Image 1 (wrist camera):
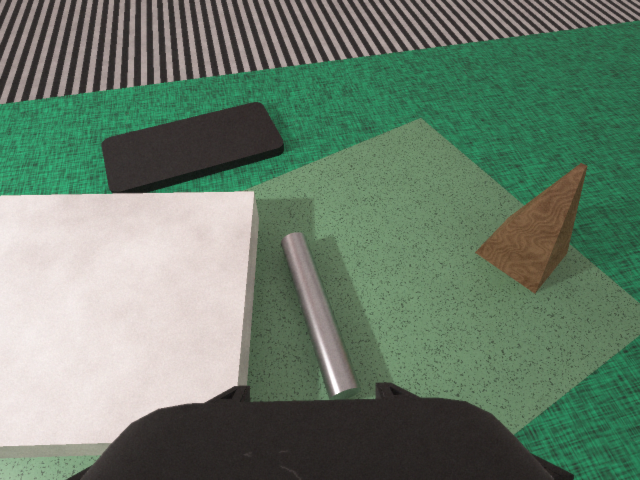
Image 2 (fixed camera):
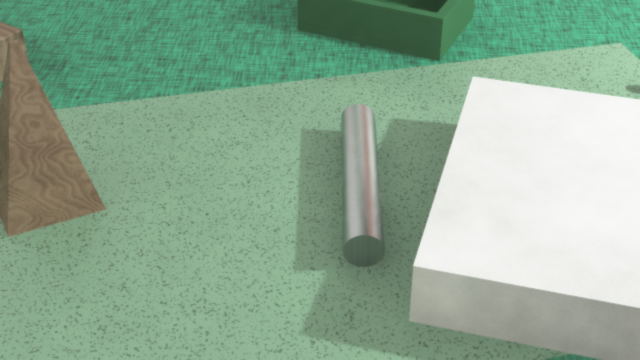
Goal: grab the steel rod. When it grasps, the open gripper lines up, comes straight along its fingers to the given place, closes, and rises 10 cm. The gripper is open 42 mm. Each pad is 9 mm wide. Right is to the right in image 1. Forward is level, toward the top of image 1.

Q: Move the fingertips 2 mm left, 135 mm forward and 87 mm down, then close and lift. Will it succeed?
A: No.

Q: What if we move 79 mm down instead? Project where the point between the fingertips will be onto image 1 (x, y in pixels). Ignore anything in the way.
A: [313, 443]

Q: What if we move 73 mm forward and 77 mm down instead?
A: [314, 307]

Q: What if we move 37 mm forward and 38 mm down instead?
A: [314, 338]

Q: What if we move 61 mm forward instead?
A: [314, 249]
